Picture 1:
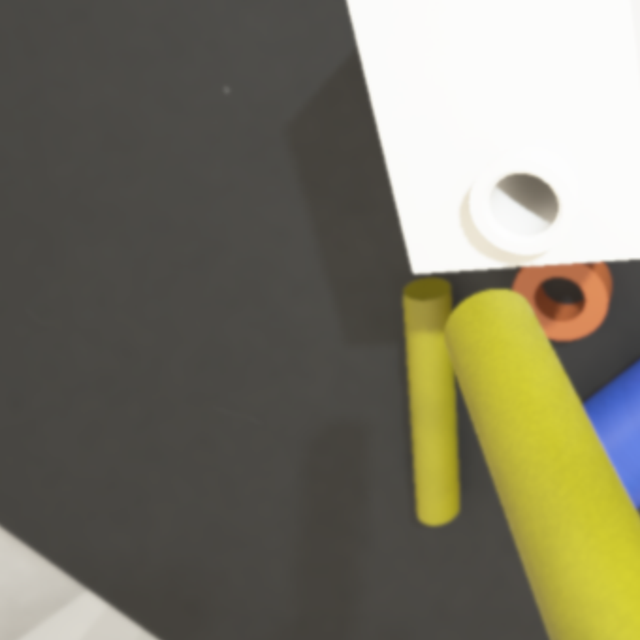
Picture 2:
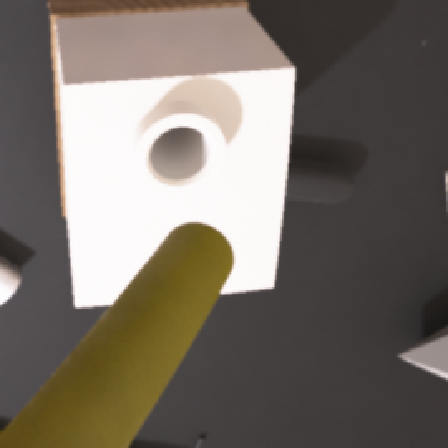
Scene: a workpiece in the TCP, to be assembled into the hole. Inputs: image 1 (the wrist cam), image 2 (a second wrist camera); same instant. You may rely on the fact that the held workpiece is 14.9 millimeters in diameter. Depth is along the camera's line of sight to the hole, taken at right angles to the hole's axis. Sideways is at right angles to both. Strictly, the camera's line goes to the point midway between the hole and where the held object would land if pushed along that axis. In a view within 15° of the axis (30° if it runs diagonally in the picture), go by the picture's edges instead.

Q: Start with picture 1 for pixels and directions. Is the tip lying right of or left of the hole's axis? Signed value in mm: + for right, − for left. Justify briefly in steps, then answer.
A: Tip at [489, 326], hole at [522, 207]
Gap along the axis ≈ 43.7 mm
Pushed straight in, it lands at [544, 216]
Its miss has a component of 23.8 px right
Scale that way ≈ 4.64 px/mm
Offset = 23.8 / 4.64 = 5.1 mm
Answer: 5.1
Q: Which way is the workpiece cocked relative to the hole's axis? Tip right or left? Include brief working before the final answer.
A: Tip at [489, 326]
50 mm back along its center line: [592, 563]
If it were straight, that would be at [365, 573]
The difference has a component of 200.9 px right
At about 8.44 px/mm, that's 200.9 / 8.44 = 23.8 mm
Its back end leans asin(23.8 / 50) = 28° that way, so its tip points left
Answer: Left
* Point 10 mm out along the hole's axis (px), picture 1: [510, 227]
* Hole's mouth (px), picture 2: [180, 155]
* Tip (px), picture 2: [198, 256]
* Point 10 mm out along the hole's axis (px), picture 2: [188, 176]
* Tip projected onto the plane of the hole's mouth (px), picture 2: [162, 148]
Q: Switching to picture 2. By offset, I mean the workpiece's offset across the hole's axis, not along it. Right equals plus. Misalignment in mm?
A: -3.6 mm
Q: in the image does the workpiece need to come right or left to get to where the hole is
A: right
